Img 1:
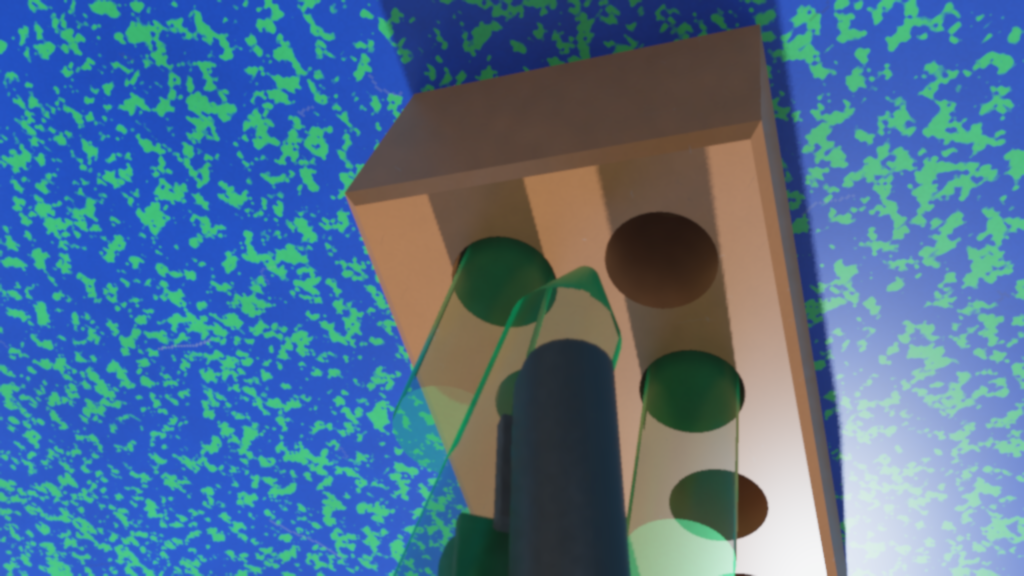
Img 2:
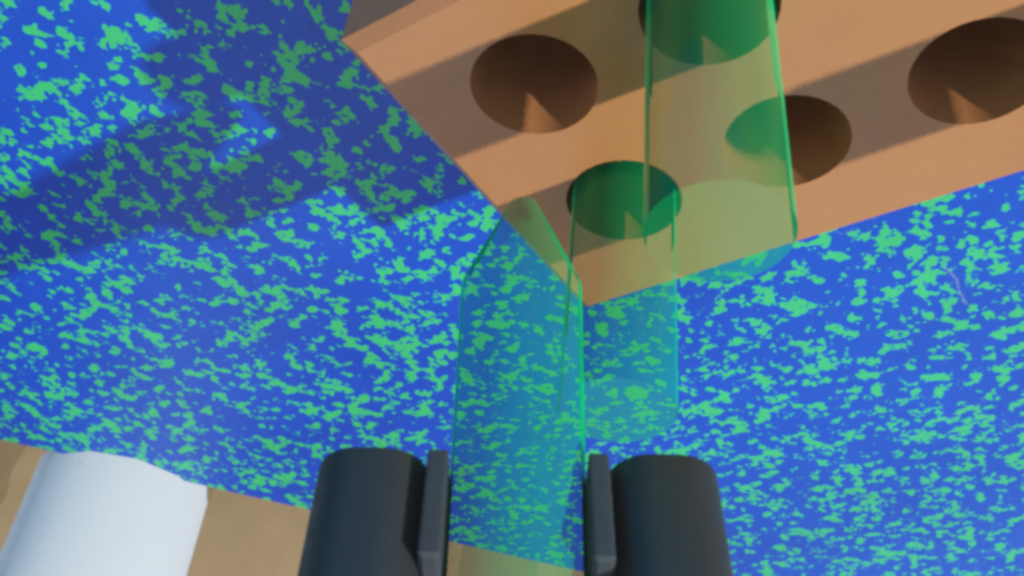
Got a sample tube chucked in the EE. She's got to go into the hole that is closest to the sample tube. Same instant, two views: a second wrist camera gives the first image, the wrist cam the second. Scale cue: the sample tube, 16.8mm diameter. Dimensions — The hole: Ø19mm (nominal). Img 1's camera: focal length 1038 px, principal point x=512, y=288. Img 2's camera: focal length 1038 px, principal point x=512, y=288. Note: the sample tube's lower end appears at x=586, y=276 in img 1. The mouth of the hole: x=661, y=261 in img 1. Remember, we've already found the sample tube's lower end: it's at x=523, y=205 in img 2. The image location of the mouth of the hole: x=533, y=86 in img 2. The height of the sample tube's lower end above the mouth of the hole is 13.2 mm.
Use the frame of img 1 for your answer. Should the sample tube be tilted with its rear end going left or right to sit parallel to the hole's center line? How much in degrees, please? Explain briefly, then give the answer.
Tip at x=586, y=276
50 mm back along its center line: x=499, y=511
If it were straight, that would be at x=529, y=502
The difference has a component of 29.1 px left
At about 8.49 px/mm, that's 29.1 / 8.49 = 3.4 mm
Its rear end leans asin(3.4 / 50) = 4° that way, so its tip points right
So: 4 degrees right
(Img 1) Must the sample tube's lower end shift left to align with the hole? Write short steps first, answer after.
Tip at x=586, y=276, hole at x=661, y=261
Gap along the axis ≈ 13.2 mm
Pushed straight in, it lands at x=596, y=235
Its miss has a component of 68.2 px left
Scale that way ≈ 6.02 px/mm
Offset = 68.2 / 6.02 = 11.3 mm
So: No
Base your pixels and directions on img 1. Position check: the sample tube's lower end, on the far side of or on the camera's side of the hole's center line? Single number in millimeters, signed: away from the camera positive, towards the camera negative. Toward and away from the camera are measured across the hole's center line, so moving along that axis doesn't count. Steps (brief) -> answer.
Img 1: tip at x=586, y=276, hole at x=661, y=261
Img 2: tip at x=523, y=205, hole at x=533, y=86
Let g be the gap along the axis, d the offset away from img 1's camera, and s the offset to the right in img 1
s ≈ -11.3 mm
In img 1 it looks 4.0 mm out along the axis: 0.52 g + 0.85 d + 0.05 s = 4.0
In img 2 it looks 17.4 mm out along the axis: 0.65 g - 0.2 d - 0.73 s = 17.4
Solving: g = 13.2 mm, d = -2.7 mm
So: -2.7
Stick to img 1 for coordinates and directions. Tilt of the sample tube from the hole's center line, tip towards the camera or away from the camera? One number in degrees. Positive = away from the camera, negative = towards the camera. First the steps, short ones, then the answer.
Tip at x=586, y=276
50 mm back along its center line: x=499, y=511
If it were straight, that would be at x=529, y=502
The difference has a component of 16.3 px away from the camera
At about 6.05 px/mm, that's 16.3 / 6.05 = 2.7 mm
Its rear end leans asin(2.7 / 50) = 3° that way, so its tip points towards the camera
So: -3
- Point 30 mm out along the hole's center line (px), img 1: x=645, y=369
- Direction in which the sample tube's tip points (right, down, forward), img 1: [0.26, -0.56, 0.78]
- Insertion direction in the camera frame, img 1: [0.19, -0.54, 0.82]
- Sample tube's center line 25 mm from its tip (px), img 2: x=520, y=349
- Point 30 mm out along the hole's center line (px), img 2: x=516, y=239
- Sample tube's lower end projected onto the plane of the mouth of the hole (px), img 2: x=530, y=143
